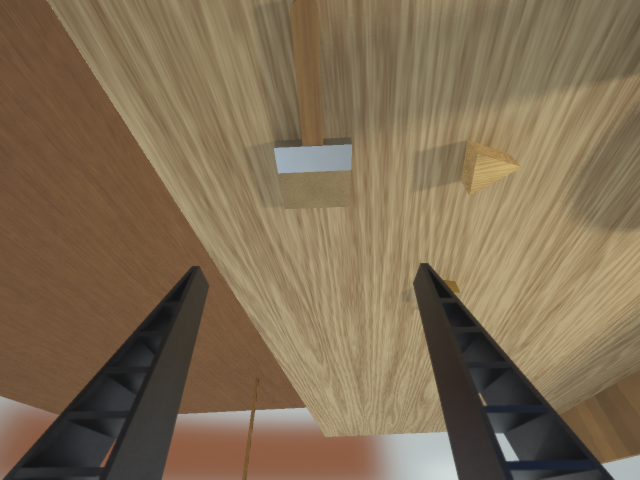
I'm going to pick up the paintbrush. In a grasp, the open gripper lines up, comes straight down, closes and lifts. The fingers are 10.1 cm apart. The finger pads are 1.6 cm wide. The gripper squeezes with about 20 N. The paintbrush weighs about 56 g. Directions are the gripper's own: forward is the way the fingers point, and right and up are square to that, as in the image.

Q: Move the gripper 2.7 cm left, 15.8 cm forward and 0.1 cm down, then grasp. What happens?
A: It's held firmly, and lifts cleanly.

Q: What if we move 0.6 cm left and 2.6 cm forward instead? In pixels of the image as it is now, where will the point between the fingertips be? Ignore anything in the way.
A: [300, 236]

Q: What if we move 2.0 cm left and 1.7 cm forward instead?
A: [273, 248]
